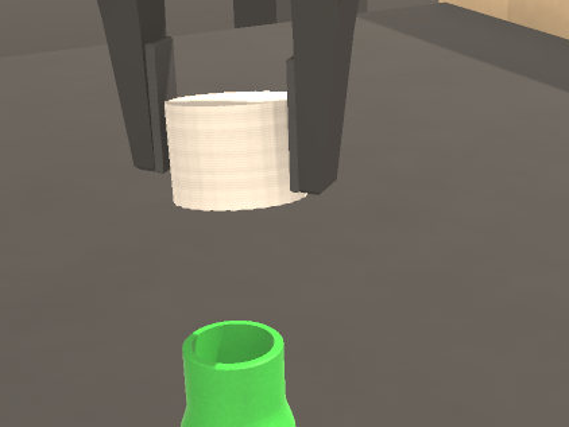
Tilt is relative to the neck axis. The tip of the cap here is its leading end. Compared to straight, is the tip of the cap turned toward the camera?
Yes
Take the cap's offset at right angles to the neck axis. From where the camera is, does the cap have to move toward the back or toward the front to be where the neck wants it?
back
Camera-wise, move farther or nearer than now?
Farther
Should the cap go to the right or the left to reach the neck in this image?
The left
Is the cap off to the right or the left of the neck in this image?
The right
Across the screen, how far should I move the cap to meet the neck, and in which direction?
3.5 mm to the left
